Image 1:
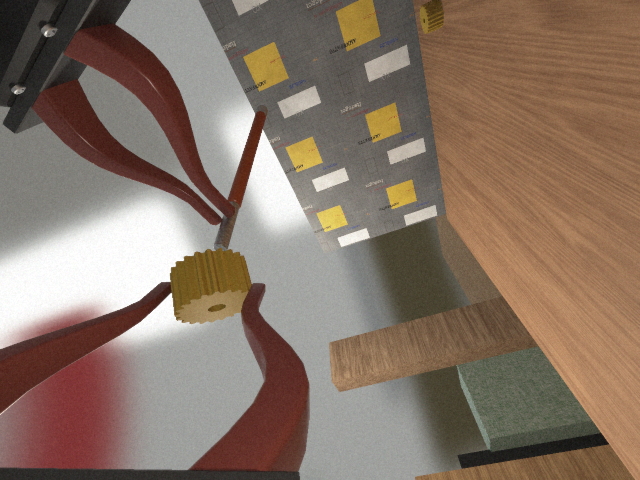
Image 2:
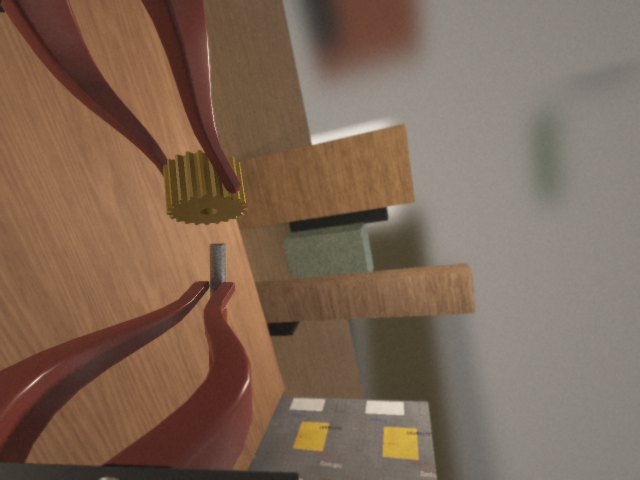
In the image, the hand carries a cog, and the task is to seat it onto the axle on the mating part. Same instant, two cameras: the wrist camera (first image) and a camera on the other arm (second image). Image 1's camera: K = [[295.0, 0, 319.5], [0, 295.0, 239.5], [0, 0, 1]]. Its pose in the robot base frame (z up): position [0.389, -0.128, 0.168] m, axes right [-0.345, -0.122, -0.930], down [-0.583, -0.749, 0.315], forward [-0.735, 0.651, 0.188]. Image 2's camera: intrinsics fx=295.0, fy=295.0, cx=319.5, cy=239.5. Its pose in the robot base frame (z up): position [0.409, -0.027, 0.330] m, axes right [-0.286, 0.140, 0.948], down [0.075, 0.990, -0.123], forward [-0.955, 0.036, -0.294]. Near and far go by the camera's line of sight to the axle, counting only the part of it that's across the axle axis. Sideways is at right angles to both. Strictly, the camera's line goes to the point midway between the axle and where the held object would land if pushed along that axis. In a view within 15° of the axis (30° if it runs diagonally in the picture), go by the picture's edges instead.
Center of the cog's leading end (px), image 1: (209, 268)
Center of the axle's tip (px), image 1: (220, 248)
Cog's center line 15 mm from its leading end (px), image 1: (214, 297)
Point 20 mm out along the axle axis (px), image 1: (209, 283)
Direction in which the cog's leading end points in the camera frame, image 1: [-0.34, -0.82, 0.47]
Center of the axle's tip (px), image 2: (218, 243)
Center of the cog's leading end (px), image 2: (209, 211)
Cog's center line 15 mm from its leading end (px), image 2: (205, 181)
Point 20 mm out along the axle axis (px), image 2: (217, 199)
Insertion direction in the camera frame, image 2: [-0.03, 1.00, 0.09]
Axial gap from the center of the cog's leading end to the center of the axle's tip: 14.5 mm
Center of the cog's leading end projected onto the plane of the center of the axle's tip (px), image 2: (209, 244)
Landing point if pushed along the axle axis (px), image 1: (217, 243)

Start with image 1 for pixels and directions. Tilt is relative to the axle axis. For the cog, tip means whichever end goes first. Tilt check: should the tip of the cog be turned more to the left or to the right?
right

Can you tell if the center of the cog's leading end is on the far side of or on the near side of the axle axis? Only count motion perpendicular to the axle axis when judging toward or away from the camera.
Near side
